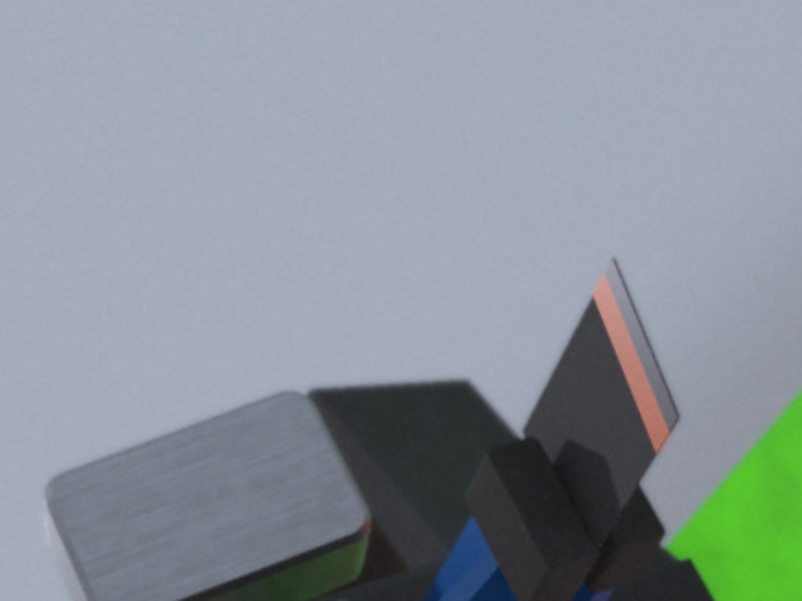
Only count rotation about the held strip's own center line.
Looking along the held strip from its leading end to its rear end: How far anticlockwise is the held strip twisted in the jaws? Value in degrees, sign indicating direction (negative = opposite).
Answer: -9

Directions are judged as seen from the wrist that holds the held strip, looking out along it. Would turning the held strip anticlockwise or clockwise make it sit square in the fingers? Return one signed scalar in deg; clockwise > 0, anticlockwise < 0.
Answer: 9
